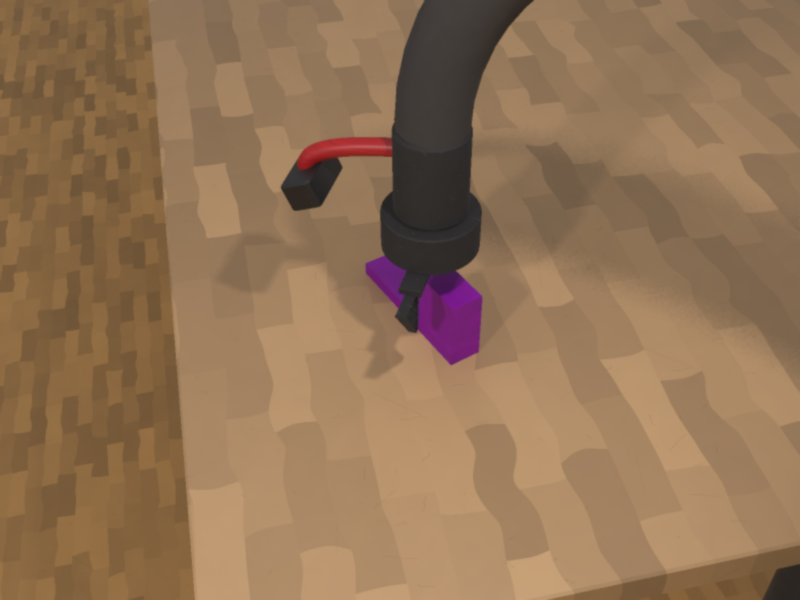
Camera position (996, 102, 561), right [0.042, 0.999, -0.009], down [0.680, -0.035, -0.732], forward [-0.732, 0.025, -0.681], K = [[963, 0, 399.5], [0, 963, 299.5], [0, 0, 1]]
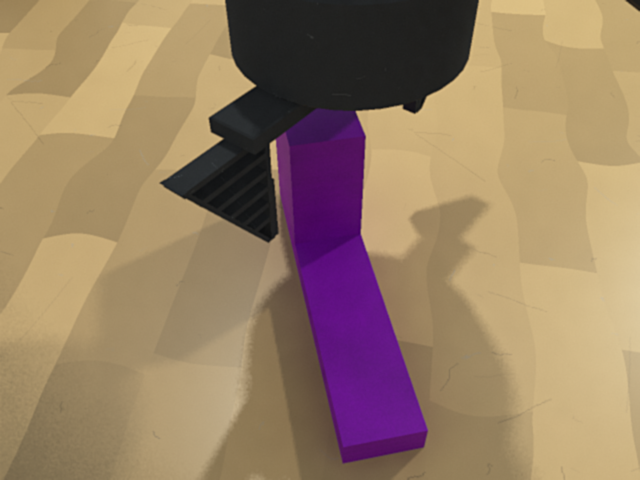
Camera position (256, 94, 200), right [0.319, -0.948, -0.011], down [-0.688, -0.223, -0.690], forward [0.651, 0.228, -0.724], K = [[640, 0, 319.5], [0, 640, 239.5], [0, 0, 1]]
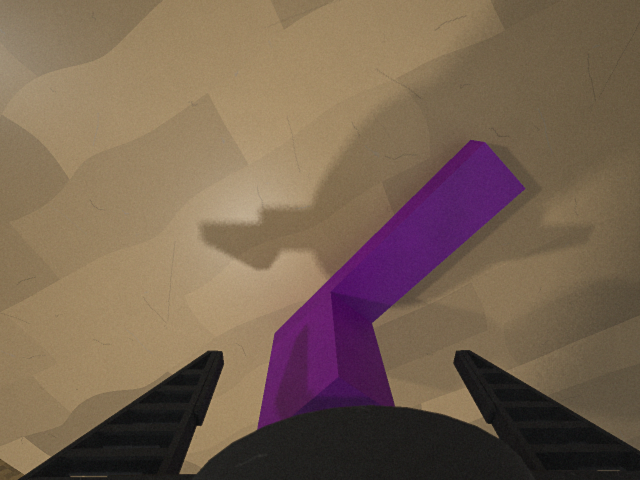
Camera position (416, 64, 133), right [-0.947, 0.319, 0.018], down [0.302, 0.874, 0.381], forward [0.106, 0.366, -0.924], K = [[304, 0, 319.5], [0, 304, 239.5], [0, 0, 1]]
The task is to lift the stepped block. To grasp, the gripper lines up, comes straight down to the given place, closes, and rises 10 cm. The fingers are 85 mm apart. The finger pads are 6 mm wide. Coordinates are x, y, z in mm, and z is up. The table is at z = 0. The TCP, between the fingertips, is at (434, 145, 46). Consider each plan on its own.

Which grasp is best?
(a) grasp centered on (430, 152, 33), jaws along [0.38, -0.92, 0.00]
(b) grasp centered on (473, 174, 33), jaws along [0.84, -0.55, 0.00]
(a)

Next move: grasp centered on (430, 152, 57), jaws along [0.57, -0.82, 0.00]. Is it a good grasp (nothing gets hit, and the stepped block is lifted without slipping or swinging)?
Yes

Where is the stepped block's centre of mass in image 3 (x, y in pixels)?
(349, 329)

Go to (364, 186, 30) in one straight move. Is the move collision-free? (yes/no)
no

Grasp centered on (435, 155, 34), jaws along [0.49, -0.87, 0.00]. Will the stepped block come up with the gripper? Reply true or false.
true

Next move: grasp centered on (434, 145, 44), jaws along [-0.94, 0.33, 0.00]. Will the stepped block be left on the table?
Yes

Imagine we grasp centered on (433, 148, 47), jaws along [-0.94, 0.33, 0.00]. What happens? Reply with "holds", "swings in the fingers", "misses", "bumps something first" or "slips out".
slips out

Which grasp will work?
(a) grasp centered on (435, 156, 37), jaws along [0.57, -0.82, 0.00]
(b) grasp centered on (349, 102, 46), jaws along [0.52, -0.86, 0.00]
(a)

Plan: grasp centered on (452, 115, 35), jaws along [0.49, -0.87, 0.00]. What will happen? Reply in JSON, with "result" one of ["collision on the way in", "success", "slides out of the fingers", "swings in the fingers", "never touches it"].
{"result": "collision on the way in"}

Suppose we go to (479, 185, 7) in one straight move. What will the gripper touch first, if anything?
The stepped block

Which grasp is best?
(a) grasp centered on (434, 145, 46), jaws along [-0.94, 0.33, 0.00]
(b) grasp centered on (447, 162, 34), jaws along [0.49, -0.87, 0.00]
(b)

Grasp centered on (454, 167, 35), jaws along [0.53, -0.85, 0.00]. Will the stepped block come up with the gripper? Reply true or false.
true

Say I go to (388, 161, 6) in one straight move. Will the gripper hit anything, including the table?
Yes.
